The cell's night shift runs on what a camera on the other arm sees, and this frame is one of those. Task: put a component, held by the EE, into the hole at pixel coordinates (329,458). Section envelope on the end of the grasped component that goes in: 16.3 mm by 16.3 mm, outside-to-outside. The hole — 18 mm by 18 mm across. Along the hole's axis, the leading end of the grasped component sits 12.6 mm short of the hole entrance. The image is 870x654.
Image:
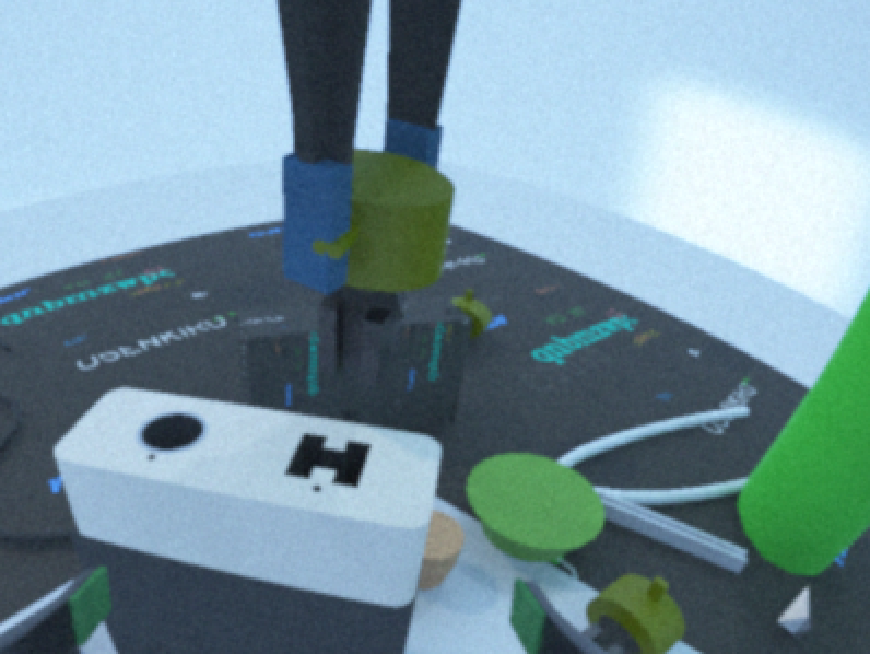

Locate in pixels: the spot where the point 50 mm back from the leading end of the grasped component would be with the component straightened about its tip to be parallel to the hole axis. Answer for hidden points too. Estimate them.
(371, 178)
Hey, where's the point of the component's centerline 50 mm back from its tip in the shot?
(368, 199)
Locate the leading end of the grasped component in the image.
(358, 360)
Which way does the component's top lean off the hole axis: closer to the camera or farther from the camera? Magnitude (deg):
Closer, 17 degrees
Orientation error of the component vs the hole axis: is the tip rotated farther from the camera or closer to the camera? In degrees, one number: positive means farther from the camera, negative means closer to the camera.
17
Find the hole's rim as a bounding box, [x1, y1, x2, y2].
[284, 433, 371, 486]
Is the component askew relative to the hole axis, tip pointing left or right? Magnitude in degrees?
Right, 1 degree
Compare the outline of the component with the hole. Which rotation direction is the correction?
Counterclockwise
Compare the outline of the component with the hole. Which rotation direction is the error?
Clockwise
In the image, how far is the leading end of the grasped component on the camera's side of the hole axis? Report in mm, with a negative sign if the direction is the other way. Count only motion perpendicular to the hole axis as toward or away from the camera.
-27.8
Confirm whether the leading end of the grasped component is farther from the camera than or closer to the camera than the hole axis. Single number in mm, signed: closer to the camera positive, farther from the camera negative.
-27.8
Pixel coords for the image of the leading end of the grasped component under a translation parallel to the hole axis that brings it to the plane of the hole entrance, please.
(356, 400)
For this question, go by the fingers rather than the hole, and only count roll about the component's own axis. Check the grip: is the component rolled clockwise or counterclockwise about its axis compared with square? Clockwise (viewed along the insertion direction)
Counterclockwise
